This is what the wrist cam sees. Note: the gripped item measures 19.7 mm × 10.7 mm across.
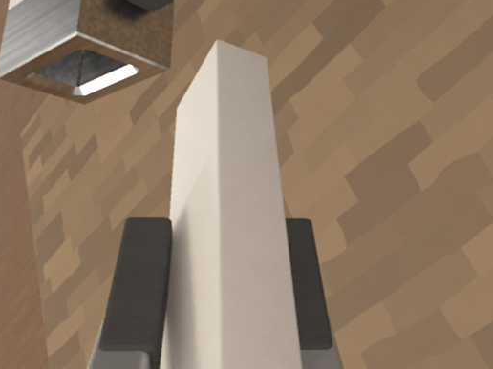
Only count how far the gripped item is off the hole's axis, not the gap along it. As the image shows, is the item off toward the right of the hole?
Yes

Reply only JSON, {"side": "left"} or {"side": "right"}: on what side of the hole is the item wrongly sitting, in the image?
{"side": "right"}

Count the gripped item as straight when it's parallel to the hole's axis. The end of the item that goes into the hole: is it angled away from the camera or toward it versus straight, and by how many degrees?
Away from the camera, 26°

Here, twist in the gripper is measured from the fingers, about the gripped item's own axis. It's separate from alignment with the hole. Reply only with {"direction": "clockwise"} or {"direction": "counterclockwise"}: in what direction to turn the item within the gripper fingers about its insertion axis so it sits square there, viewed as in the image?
{"direction": "counterclockwise"}

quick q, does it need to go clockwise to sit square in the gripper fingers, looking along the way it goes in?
no

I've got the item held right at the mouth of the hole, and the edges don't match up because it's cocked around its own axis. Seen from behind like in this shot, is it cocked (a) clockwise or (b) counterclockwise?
b

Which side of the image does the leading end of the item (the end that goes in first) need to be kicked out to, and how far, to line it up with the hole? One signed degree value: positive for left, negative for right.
2°

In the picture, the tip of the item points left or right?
right

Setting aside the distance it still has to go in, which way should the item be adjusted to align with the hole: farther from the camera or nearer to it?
Farther
